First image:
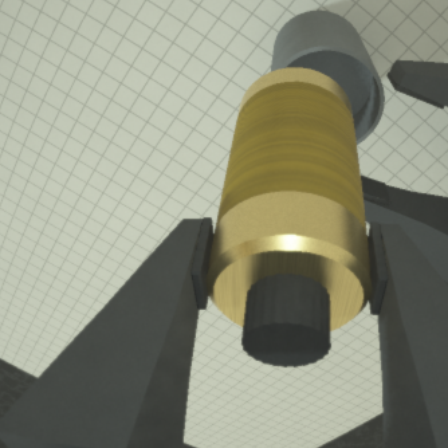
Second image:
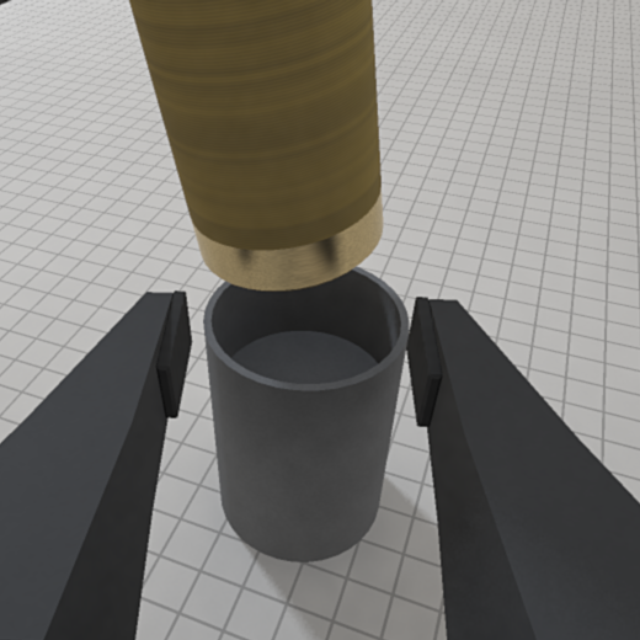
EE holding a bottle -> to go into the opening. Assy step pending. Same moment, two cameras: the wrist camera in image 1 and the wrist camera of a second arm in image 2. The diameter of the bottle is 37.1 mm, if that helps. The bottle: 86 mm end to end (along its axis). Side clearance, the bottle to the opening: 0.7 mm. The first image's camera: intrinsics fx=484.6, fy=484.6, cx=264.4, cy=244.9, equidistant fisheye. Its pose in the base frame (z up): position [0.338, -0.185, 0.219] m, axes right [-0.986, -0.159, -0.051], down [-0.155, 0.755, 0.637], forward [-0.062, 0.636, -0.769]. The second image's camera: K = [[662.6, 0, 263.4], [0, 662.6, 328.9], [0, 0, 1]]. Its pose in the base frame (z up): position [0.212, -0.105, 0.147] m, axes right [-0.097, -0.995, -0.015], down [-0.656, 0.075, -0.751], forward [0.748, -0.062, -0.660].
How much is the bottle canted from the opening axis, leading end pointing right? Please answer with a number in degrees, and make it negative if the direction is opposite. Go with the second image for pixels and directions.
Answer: 8
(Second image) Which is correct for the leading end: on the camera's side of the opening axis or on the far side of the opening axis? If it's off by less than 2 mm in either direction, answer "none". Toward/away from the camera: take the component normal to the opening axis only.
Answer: Far side
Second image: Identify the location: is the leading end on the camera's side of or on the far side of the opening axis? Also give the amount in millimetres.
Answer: 10 mm to the far side
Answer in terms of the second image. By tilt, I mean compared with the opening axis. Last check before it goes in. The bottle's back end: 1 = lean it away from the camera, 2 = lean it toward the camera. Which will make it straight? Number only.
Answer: 1
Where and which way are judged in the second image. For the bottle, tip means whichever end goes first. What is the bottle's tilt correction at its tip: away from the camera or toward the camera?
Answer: The tip needs 2° toward the camera.
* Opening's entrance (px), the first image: (326, 102)
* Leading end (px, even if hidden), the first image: (295, 114)
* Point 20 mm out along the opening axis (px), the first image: (330, 126)
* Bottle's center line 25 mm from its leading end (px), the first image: (294, 160)
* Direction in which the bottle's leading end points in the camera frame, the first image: [0.07, -0.74, 0.67]
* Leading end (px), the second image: (291, 239)
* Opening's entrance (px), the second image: (305, 316)
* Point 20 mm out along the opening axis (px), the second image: (308, 232)
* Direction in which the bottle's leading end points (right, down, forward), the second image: [0.16, 0.73, 0.67]
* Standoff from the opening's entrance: 12 mm
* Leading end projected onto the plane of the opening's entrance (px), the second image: (290, 284)
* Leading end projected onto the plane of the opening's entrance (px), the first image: (295, 100)
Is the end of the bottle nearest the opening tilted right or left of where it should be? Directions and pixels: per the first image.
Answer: right
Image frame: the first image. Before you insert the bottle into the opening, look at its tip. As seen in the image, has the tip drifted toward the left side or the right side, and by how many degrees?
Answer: The right side, 2 degrees
